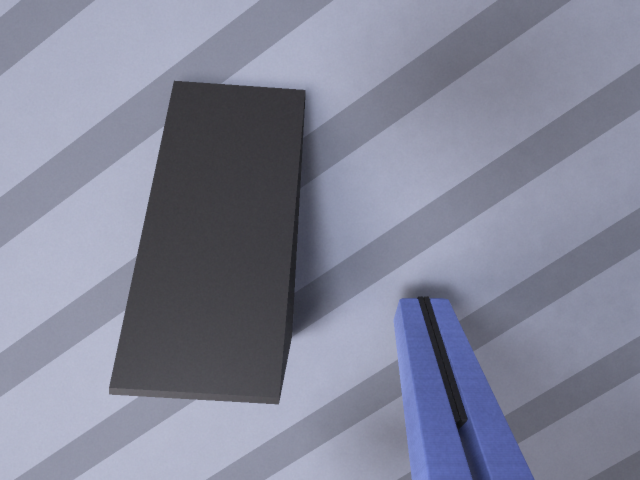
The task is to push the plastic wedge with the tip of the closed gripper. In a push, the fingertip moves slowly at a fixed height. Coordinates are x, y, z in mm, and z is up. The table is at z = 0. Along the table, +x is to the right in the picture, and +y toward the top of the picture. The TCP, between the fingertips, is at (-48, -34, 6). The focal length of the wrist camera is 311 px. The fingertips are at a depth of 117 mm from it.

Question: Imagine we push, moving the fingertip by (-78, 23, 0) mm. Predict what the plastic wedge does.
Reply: It slides along with almost no turn.

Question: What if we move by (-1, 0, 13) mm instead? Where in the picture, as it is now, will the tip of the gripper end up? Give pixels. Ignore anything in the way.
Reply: (428, 320)

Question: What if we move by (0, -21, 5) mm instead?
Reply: (420, 365)

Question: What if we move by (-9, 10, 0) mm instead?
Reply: (396, 280)
